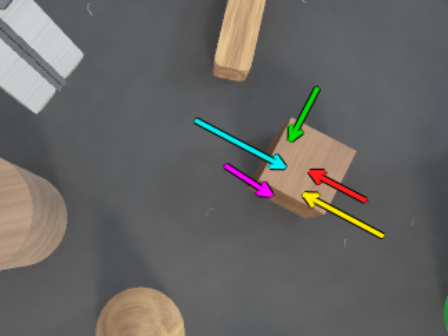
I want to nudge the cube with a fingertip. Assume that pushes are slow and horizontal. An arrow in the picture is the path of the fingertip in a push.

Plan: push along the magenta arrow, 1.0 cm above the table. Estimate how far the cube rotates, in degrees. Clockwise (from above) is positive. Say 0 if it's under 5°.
-17
